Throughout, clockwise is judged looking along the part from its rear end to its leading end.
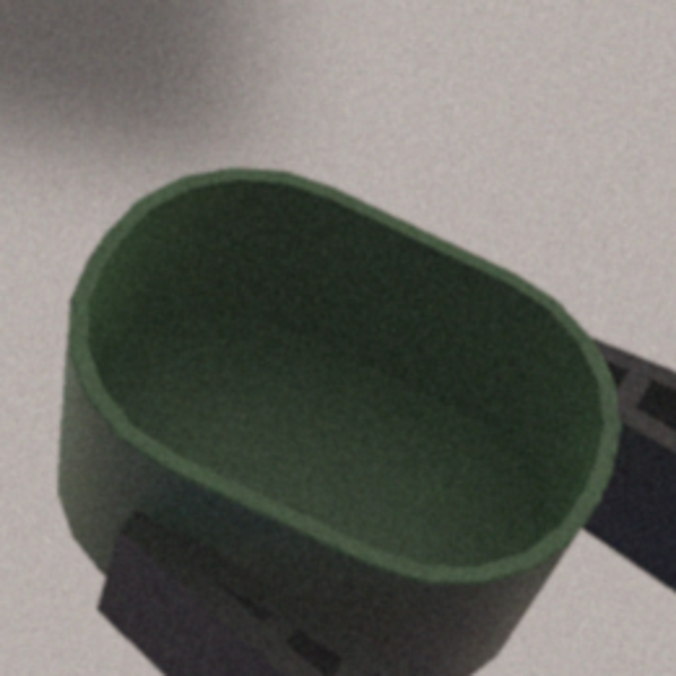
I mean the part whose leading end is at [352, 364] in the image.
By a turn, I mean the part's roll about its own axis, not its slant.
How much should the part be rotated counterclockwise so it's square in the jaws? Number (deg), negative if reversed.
+8
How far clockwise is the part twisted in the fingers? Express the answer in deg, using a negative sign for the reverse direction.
+8
